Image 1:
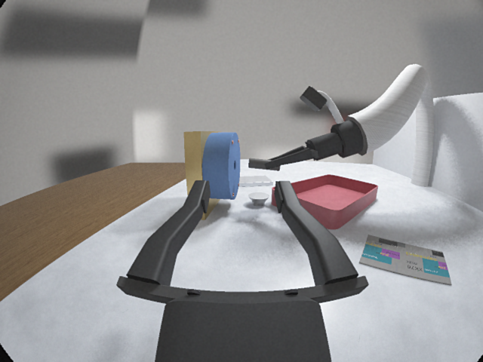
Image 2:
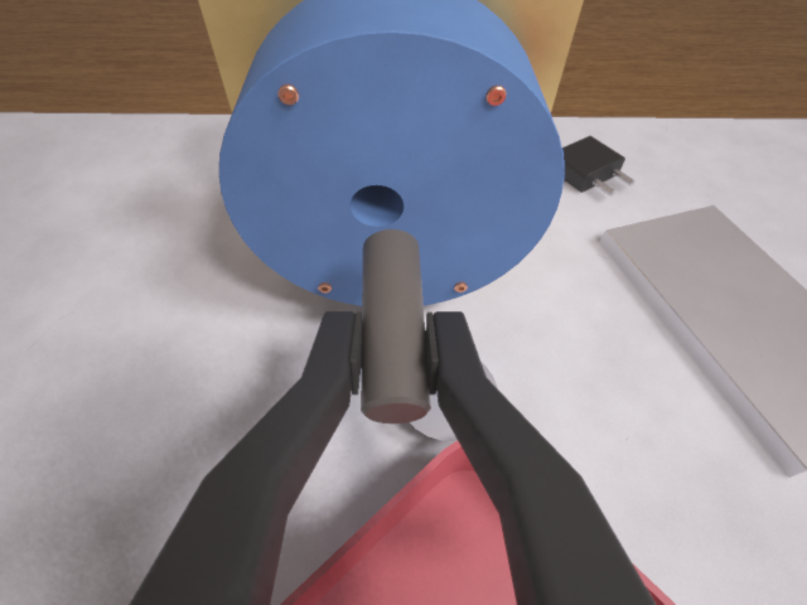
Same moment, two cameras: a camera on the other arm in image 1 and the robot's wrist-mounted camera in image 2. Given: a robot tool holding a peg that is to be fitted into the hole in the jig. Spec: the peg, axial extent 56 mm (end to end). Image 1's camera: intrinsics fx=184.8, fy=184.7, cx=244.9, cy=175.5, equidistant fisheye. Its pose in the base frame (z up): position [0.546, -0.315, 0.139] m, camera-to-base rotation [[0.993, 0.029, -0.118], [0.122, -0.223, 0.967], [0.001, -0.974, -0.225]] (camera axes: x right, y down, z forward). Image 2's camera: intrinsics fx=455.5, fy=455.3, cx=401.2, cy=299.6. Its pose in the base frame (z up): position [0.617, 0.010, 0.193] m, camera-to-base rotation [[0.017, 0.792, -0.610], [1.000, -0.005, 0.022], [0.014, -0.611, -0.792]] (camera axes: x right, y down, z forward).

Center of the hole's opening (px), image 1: (234, 165)
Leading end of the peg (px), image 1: (248, 163)
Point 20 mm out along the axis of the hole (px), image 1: (246, 166)
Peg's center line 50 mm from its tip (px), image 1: (276, 165)
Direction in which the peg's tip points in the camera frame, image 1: [-0.99, -0.10, 0.08]
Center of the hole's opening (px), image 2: (377, 206)
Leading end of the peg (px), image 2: (390, 245)
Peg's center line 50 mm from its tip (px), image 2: (395, 391)
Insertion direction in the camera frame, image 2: [-0.02, -0.79, 0.61]
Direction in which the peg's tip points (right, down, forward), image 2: [-0.04, -0.84, 0.55]
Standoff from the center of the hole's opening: 24.3 mm
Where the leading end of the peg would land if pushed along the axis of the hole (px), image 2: (390, 196)
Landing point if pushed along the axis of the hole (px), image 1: (235, 162)

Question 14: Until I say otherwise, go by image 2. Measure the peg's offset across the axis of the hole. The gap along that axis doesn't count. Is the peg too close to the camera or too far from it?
Too close

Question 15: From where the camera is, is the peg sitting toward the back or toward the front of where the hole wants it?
front

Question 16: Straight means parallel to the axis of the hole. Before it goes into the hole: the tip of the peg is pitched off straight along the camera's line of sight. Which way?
Toward the lens

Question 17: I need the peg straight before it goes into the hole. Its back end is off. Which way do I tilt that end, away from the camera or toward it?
Toward the camera.

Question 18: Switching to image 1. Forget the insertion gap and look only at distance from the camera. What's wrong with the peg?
Too far from the camera.

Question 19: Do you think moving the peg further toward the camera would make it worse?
No
